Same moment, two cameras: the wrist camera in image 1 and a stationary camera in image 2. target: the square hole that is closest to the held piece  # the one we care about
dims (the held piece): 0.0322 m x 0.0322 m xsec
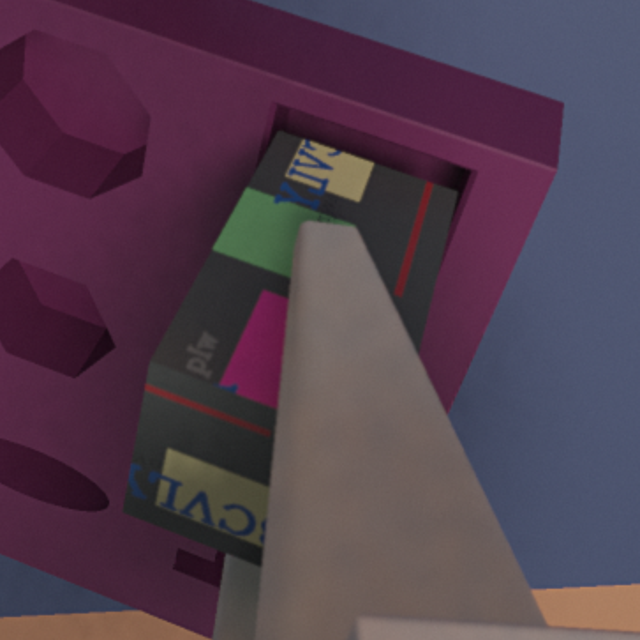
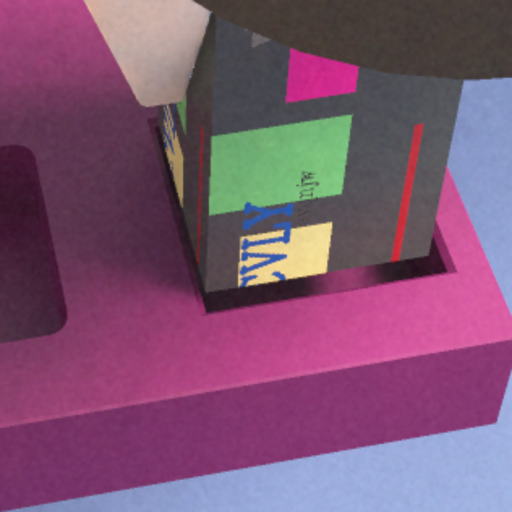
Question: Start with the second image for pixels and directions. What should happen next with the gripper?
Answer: Shift the held piece 1 mm right. Then push it straight in.
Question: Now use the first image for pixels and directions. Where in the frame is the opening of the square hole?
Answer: (348,217)
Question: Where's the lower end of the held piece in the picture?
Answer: (345,231)
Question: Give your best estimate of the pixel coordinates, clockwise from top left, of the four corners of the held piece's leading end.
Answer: (278,130), (457,191), (407,324), (245,266)
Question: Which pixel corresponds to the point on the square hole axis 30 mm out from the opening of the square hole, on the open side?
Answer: (304,330)
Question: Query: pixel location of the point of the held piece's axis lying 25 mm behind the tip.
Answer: (309,325)
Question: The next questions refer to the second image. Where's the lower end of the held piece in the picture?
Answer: (287,185)
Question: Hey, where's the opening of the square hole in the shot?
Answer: (295,192)
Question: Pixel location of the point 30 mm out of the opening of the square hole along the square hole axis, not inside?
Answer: (309,53)
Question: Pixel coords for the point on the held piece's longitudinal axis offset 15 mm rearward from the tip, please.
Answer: (294,118)
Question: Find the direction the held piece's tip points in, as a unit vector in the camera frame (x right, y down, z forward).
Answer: [0.03, 0.68, 0.73]
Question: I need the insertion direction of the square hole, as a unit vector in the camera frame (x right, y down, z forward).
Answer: [0.03, 0.68, 0.73]
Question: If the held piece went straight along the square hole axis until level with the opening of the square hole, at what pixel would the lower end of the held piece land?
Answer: (287,195)
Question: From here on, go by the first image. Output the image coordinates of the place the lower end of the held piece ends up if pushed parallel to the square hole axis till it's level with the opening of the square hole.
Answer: (348,223)
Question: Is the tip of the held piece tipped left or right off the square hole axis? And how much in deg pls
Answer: 0 degrees
